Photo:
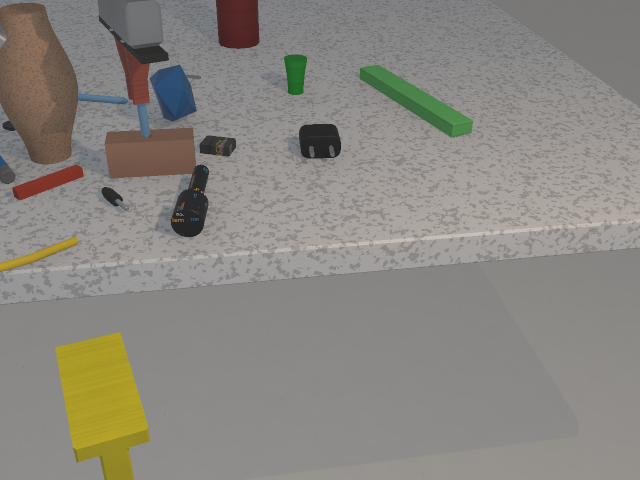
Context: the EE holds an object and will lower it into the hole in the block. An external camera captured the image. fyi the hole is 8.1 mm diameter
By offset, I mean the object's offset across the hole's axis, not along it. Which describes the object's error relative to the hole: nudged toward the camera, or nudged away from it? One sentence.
It's nudged toward the camera.

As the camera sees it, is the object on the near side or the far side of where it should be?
the near side

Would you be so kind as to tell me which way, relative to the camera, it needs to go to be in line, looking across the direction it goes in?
Away from the camera
